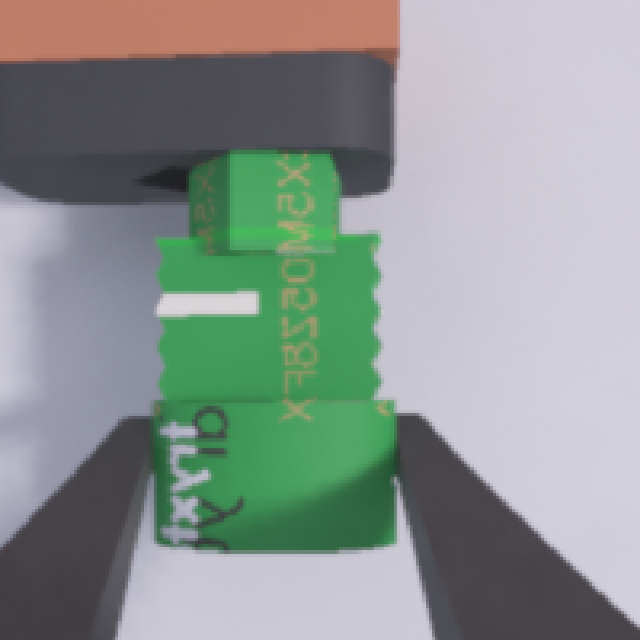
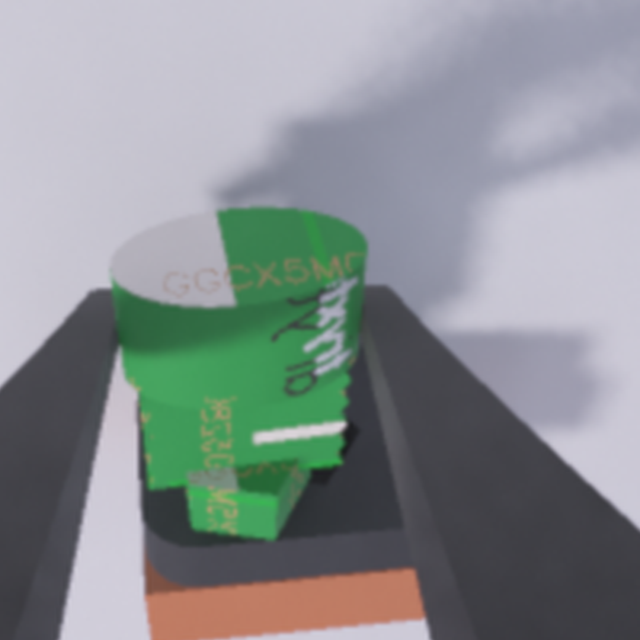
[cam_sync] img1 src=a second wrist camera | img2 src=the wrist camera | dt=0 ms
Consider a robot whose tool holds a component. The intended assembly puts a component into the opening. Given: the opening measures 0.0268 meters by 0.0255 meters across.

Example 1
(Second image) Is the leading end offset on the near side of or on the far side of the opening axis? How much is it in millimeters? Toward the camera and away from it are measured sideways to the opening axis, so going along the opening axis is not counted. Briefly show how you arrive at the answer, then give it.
The second image: leading end at (242, 489), opening at (295, 435)
The first image: leading end at (269, 166), opening at (206, 180)
Let g be the gap along the axis, d the offset away from the second image's camera, and s the offset to the right in the second image
s ≈ -10.8 mm
In the second image it looks -11.3 mm out along the axis: 0.62 g + 0.78 d + 0.03 s = -11.3
In the first image it looks -2.4 mm out along the axis: 0.98 g + 0.18 d = -2.4
Solving: g = 0.2 mm, d = -14.2 mm
=> near side, 14.2 mm
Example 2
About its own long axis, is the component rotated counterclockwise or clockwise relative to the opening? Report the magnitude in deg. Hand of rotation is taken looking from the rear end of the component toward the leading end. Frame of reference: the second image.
counterclockwise, 3°
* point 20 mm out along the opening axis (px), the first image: (208, 291)
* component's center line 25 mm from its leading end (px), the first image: (271, 316)
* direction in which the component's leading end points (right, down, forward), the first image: [-0.01, -1.00, -0.05]
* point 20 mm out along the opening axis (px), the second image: (298, 372)
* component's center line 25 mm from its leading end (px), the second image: (241, 409)
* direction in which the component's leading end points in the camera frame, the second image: [0.00, 0.73, 0.69]
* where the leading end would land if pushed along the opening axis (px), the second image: (242, 489)
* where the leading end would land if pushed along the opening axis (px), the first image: (269, 165)
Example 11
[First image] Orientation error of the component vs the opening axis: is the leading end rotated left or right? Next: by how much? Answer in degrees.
0°
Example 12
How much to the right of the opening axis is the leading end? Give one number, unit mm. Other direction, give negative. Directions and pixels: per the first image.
11.0
